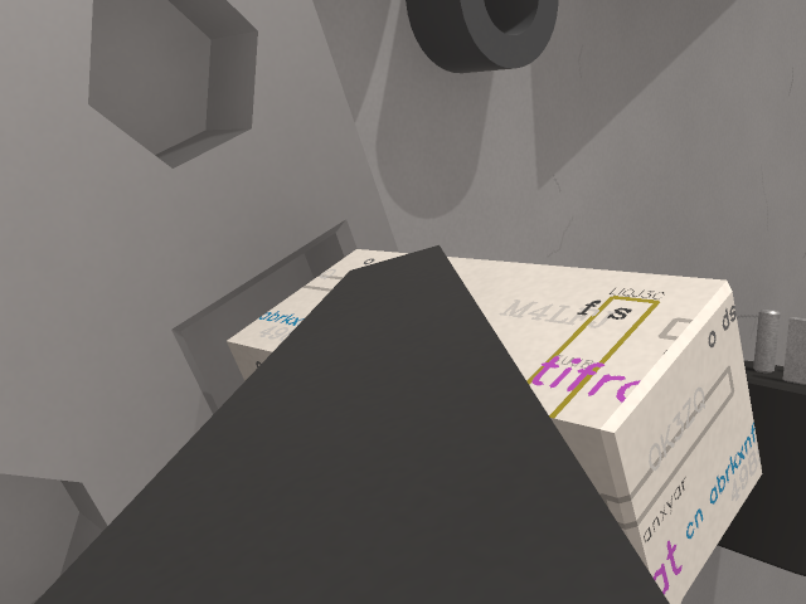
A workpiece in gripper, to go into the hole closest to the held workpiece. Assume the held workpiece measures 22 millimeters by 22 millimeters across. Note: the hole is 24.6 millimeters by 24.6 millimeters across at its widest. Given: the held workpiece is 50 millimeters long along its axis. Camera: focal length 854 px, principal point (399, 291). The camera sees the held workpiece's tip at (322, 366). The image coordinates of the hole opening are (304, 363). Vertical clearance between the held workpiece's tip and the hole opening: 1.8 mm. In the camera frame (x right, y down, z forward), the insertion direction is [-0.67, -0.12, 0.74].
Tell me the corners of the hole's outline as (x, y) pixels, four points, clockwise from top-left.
(186, 333), (342, 233), (399, 388), (265, 497)
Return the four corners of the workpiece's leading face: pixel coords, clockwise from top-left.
(229, 342), (351, 255), (399, 386), (293, 480)
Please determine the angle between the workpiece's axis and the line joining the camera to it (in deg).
41°
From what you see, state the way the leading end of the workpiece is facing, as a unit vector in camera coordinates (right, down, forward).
[-0.70, -0.09, 0.71]
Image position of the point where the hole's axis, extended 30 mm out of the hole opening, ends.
(477, 418)
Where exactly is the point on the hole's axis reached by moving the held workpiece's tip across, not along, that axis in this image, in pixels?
(313, 366)
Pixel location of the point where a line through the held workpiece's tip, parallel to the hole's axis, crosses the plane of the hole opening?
(314, 363)
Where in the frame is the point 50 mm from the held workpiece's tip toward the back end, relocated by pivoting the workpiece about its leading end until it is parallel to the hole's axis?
(680, 477)
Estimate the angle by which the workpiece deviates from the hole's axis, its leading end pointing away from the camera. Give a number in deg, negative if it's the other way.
-2
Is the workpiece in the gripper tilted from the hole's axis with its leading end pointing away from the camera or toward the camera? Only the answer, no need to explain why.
toward
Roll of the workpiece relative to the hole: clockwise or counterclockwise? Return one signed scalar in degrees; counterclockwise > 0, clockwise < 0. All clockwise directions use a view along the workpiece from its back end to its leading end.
0
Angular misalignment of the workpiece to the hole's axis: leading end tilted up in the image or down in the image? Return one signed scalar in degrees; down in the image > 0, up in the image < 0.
3
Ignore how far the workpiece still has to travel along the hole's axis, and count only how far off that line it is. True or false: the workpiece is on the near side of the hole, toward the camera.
False
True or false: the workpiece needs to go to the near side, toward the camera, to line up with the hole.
True
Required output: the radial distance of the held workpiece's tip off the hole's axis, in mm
1.5 mm
